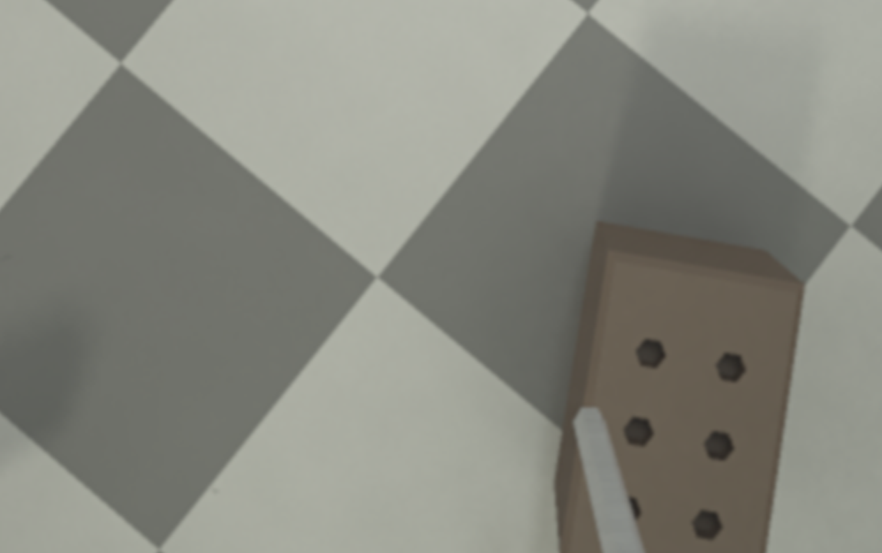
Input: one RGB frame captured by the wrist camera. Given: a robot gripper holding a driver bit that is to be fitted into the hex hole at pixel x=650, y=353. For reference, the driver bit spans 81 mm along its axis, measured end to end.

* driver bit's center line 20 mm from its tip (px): (605, 483)
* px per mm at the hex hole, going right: 8.2
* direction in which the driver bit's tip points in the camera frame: [-0.02, 0.09, 1.00]
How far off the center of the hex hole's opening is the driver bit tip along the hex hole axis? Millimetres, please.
Unclear when looking along the axis: probably 28 to 49 mm. A side view would settle it.
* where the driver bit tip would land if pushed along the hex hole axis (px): (576, 350)
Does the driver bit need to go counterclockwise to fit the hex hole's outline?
No
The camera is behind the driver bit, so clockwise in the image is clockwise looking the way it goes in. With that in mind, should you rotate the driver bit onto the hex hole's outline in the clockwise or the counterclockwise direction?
Rotate it in the clockwise direction.
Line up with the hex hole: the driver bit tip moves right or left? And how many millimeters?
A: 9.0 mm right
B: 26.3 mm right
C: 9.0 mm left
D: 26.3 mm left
A
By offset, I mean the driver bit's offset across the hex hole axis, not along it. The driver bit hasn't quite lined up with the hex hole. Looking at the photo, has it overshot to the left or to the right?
It has overshot to the left.
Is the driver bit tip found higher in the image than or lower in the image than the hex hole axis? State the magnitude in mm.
0.4 mm higher
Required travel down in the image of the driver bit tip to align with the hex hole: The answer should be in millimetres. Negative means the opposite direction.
0.4
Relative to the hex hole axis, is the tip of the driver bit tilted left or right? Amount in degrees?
1° left
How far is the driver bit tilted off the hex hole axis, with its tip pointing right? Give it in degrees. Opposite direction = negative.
-1
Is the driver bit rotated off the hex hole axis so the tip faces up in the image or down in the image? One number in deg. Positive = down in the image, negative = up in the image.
-1
